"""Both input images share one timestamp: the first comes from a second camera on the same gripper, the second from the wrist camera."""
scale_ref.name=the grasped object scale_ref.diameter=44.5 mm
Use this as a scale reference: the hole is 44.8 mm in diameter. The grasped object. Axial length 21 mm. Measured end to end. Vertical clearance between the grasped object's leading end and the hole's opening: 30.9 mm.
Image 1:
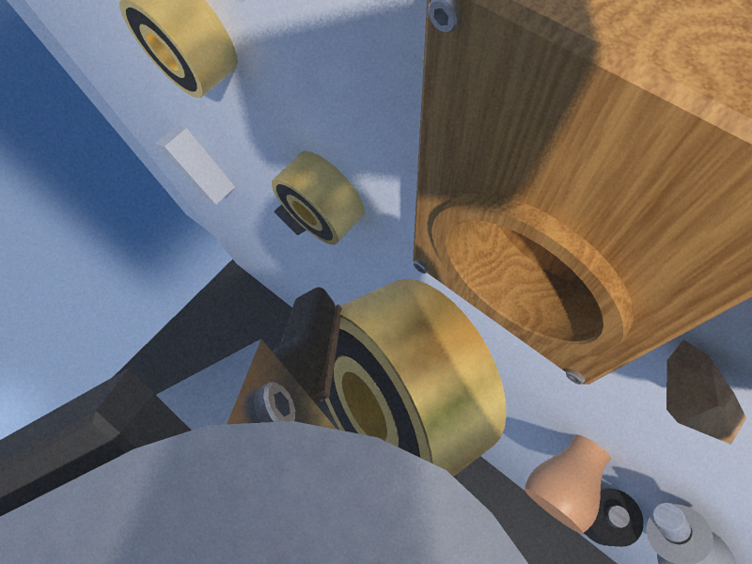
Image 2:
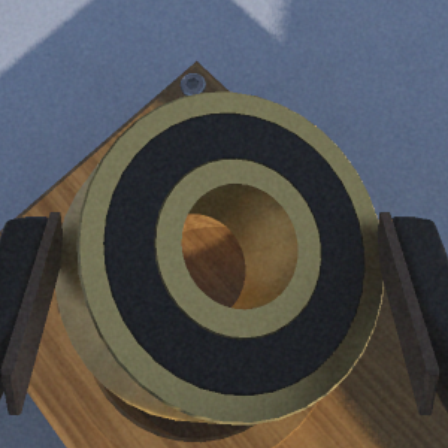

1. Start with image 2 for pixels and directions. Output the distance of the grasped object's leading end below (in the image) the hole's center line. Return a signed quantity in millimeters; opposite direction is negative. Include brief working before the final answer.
Leading end at (195, 267), hole at (197, 310)
Gap along the axis ≈ 30.9 mm
Pushed straight in, it lands at (220, 304)
Its miss has a component of 5.6 px up in the image
Scale that way ≈ 5.32 px/mm
Offset = 5.6 / 5.32 = 1.1 mm
Answer: -1.1
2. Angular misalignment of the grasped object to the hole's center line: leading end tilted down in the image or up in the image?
Up
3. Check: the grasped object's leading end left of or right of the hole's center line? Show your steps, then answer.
Leading end at (195, 267), hole at (197, 310)
Gap along the axis ≈ 30.9 mm
Pushed straight in, it lands at (220, 304)
Its miss has a component of 22.8 px right
Scale that way ≈ 5.11 px/mm
Offset = 22.8 / 5.11 = 4.5 mm
Answer: Right
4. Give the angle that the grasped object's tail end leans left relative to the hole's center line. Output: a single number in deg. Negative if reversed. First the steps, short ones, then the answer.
Leading end at (195, 267)
20 mm back along its center line: (239, 245)
If it were straight, that would be at (173, 232)
The difference has a component of 63.9 px right
At about 7.25 px/mm, that's 63.9 / 7.25 = 8.8 mm
Its tail end leans asin(8.8 / 20) = 26° that way, so its leading end points left
Answer: -26
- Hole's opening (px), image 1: (517, 285)
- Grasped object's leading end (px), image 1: (433, 365)
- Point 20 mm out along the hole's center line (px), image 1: (472, 344)
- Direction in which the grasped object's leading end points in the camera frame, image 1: [0.79, -0.35, 0.50]
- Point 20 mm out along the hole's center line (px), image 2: (179, 288)
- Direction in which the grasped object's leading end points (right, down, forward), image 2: [-0.33, 0.38, 0.87]
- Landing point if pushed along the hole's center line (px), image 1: (506, 273)
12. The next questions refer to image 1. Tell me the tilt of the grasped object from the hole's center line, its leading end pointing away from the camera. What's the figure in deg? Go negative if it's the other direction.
20
